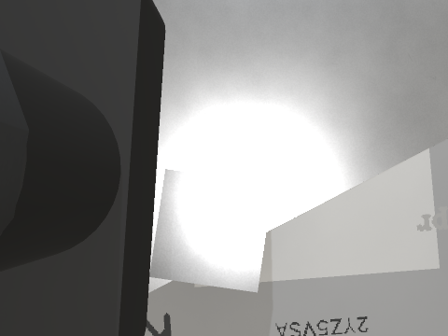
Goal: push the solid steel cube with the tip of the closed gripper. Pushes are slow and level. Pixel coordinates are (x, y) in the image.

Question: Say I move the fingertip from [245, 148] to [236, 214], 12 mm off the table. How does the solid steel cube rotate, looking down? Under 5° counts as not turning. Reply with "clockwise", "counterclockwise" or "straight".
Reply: clockwise
